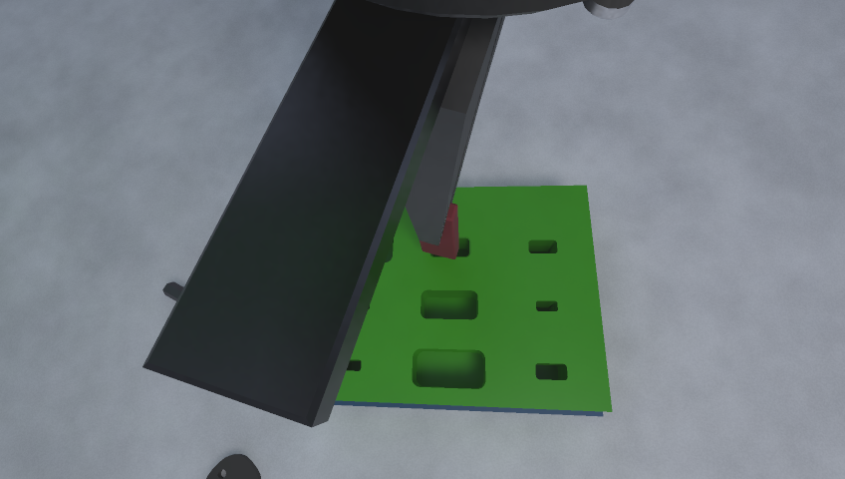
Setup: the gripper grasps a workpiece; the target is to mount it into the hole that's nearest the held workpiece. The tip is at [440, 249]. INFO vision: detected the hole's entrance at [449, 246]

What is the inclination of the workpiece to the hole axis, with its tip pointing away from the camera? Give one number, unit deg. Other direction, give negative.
-2
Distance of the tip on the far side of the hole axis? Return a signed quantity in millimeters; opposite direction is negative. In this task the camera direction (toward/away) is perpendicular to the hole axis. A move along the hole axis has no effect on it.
-2
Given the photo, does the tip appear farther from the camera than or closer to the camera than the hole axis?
Closer
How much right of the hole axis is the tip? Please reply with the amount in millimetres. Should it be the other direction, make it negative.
-4
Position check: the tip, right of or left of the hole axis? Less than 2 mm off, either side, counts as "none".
Left
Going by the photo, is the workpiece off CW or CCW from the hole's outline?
It's off 15° CW.
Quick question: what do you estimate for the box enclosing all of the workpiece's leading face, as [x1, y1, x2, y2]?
[423, 240, 457, 258]
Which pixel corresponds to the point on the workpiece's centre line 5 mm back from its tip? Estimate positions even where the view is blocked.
[439, 245]
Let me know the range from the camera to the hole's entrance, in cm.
19.1 cm
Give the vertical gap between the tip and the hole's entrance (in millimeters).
5
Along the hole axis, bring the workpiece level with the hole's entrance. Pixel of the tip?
[441, 252]
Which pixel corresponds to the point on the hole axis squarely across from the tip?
[449, 243]
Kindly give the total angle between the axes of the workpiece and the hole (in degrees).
2
